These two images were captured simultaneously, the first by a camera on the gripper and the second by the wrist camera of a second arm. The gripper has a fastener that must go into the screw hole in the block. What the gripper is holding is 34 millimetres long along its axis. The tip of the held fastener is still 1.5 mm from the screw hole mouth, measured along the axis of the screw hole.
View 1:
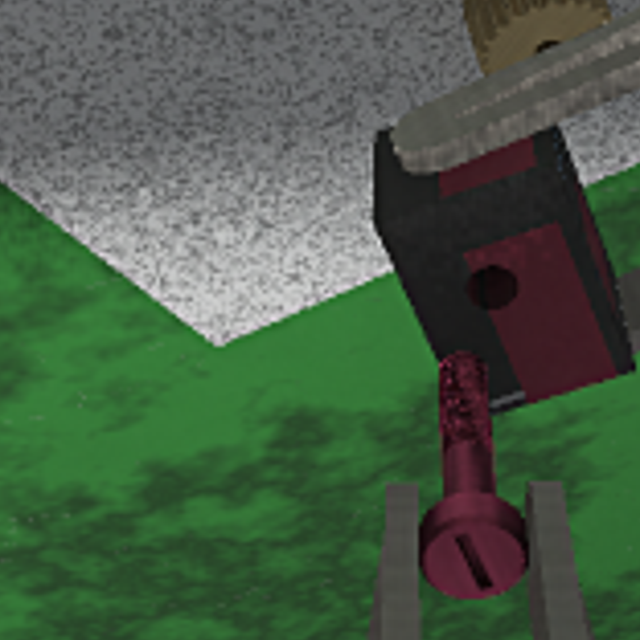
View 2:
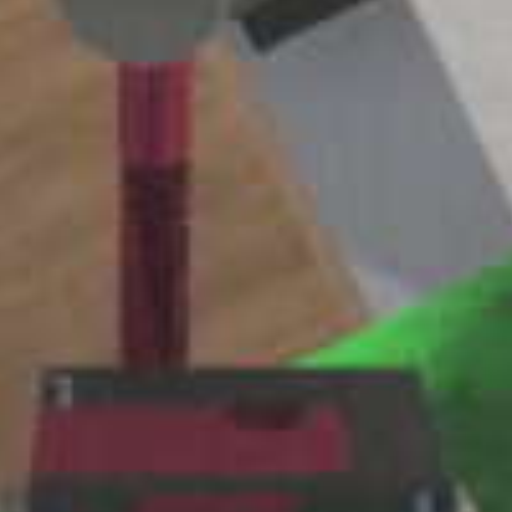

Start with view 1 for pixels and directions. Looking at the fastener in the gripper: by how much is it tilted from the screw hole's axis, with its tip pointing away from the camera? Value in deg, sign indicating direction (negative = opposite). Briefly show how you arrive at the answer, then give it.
If it were straight, the fastener would be seen about 35° from end-on
It's seen about 35° from end-on
Its rear end leans 35 - 35 = 0°
Answer: 0

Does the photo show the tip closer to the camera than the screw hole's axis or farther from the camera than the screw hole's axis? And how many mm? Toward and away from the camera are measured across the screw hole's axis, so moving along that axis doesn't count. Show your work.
View 1: tip at x=462, y=370, screw hole at x=492, y=288
View 2: tip at x=153, y=360, screw hole at x=266, y=414
Let g be the gap along the axis, d the offset away from view 1's camera, and s the offset to the right in view 1
s ≈ -4.3 mm
In view 1 it looks 9.6 mm out along the axis: 0.53 g + 0.85 d + 0.02 s = 9.6
In view 2 it looks 4.2 mm out along the axis: 0.9 g + 0.09 d - 0.42 s = 4.2
Solving: g = 1.6 mm, d = 10.4 mm
Answer: Farther, 10.4 mm

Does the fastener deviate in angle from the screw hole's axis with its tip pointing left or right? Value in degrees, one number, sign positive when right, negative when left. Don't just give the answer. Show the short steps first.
Tip at x=462, y=370
30 mm back along its center line: x=472, y=535
If it were straight, that would be at x=472, y=536
The difference has a component of 0.1 px right
At about 9.66 px/mm, that's 0.1 / 9.66 = 0.0 mm
Its rear end leans asin(0.0 / 30) = 0° that way
Answer: 0
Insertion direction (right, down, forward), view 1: [-0.01, -0.52, 0.85]
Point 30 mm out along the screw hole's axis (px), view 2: x=274, y=43
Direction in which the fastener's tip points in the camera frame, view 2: [-0.01, 0.94, 0.34]
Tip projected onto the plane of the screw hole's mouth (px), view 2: x=153, y=377
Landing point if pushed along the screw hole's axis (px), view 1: x=462, y=363
